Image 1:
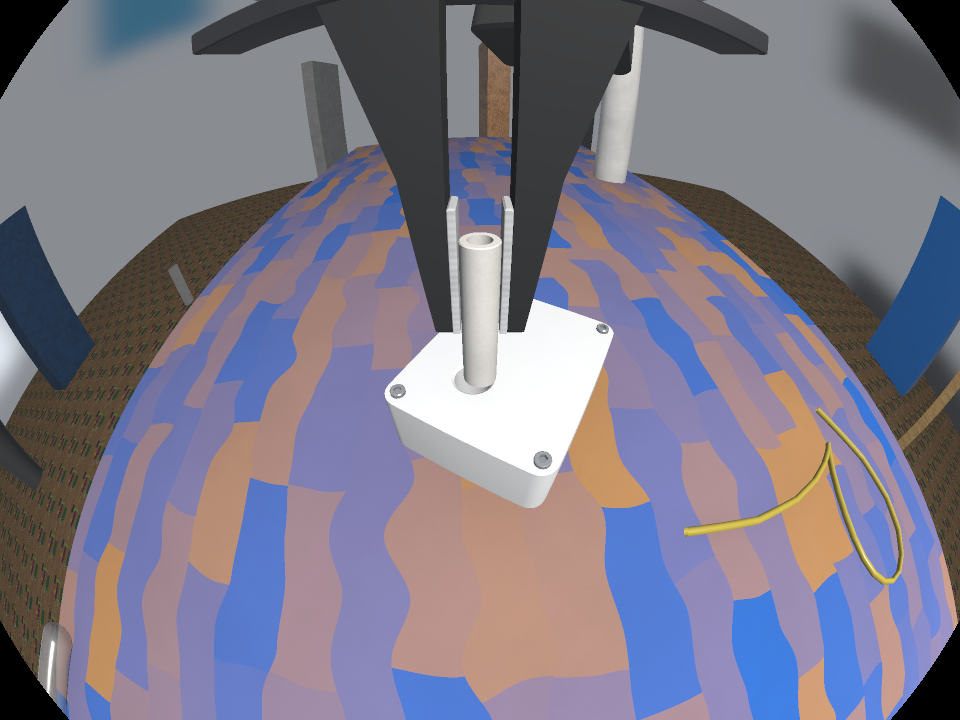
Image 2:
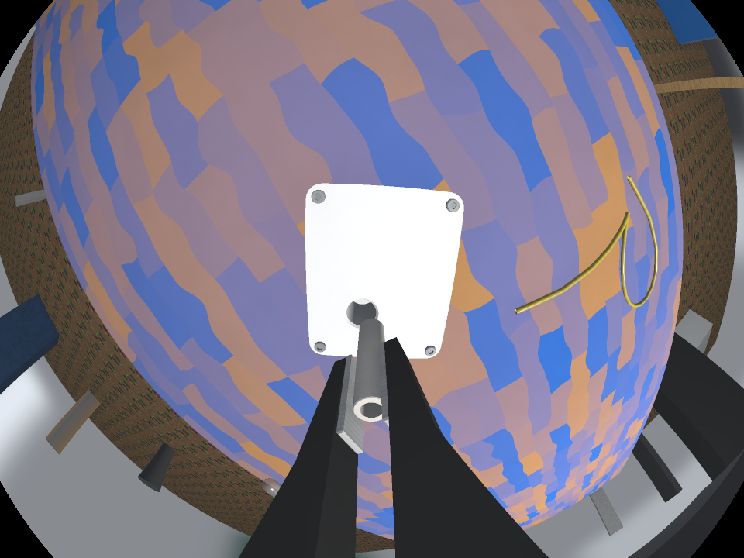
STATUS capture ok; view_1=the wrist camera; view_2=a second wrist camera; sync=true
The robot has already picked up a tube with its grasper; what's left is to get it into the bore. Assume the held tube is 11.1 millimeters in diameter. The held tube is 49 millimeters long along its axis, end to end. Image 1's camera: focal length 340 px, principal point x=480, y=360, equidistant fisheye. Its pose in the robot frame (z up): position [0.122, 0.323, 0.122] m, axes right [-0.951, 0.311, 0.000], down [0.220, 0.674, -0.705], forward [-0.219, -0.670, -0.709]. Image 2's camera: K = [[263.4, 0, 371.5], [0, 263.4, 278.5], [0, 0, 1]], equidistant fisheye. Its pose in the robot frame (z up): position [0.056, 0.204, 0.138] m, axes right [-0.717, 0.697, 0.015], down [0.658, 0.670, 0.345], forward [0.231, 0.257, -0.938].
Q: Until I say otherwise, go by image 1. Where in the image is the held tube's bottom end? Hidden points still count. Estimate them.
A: x=480, y=375

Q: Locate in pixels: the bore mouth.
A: x=473, y=377

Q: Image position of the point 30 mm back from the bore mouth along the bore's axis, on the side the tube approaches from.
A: x=471, y=312

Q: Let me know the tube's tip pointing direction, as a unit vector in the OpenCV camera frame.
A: [0.00, 0.73, 0.69]

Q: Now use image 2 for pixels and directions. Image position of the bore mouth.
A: x=361, y=313

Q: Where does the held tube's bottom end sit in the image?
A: x=371, y=329

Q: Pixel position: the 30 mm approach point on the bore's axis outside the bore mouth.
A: x=359, y=351

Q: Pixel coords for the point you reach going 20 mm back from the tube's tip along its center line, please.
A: x=371, y=354

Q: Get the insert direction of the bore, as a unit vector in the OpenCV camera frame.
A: [-0.01, -0.35, 0.94]

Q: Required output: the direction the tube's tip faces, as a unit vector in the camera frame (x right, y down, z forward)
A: [0.00, -0.32, 0.95]

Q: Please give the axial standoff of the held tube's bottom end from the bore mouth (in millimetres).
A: 7.4

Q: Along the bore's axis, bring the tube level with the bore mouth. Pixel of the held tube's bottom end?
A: x=371, y=321

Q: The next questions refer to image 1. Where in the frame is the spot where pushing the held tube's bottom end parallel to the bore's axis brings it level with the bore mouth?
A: x=480, y=389

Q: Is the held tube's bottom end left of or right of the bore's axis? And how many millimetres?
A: 2.4 mm right

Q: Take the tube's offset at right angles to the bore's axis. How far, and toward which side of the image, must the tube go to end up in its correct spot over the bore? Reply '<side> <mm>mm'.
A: left 2.4mm

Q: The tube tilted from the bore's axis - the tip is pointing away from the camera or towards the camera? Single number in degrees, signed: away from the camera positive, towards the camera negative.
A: -2

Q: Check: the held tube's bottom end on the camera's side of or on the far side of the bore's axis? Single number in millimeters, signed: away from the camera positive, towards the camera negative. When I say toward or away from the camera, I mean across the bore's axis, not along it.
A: -5.8

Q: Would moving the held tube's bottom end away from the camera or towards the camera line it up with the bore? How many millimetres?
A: 5.8 mm away

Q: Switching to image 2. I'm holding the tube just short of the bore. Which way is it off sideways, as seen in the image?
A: Right.
